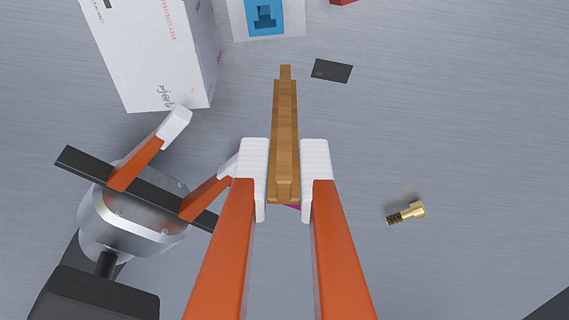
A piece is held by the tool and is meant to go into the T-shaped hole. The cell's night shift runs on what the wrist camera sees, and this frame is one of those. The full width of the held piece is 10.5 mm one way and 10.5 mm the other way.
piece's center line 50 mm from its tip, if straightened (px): (288, 139)
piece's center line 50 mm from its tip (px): (284, 140)
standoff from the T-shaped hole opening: 44.9 mm
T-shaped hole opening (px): (264, 17)

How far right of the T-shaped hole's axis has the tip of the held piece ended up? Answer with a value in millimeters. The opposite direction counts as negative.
10.5
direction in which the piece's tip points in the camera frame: [0.01, -0.67, 0.74]
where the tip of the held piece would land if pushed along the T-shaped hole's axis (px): (283, 36)
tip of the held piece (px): (285, 74)

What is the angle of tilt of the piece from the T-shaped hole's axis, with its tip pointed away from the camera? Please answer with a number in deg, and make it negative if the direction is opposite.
0

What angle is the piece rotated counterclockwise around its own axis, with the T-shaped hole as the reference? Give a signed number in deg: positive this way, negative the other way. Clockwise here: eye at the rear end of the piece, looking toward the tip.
-6

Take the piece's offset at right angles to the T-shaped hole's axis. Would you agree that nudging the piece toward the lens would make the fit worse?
No

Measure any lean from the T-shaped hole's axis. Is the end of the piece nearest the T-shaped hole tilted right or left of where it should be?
right

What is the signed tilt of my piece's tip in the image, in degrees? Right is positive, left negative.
2°
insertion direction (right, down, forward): [-0.02, -0.66, 0.75]
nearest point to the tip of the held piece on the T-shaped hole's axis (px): (262, 52)
